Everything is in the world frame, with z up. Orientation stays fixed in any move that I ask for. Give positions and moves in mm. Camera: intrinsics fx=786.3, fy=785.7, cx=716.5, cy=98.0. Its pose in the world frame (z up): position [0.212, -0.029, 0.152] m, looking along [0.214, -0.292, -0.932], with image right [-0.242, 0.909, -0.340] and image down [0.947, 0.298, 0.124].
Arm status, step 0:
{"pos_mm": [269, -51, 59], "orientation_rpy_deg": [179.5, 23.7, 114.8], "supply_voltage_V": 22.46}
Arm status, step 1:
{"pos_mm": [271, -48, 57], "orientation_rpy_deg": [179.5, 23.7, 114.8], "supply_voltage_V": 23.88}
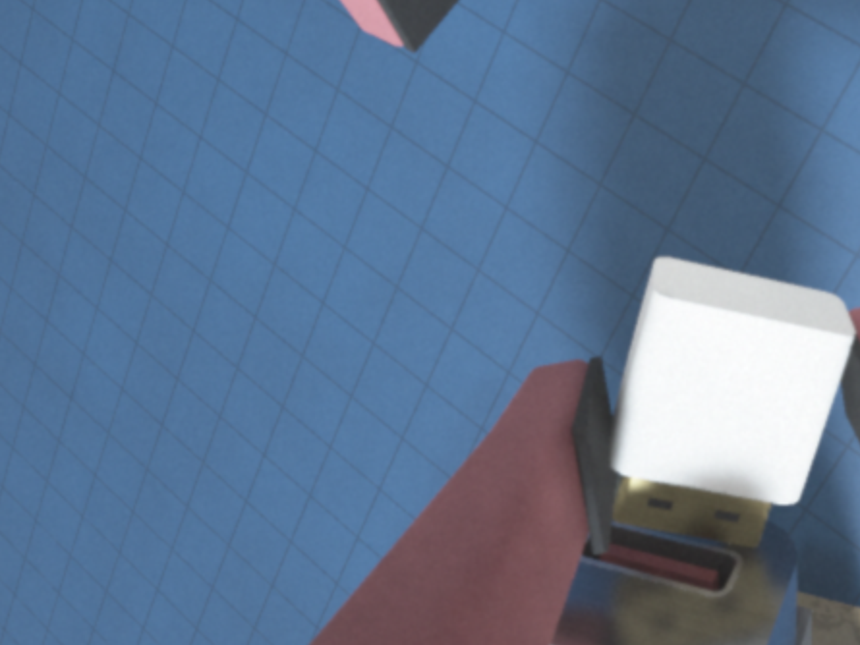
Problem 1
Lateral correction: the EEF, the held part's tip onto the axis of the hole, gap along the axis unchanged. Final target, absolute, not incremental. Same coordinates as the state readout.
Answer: [272, -50, 61]

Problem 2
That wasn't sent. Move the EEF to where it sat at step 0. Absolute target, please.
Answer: [269, -51, 59]

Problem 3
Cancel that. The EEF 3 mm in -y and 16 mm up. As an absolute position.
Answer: [271, -51, 73]
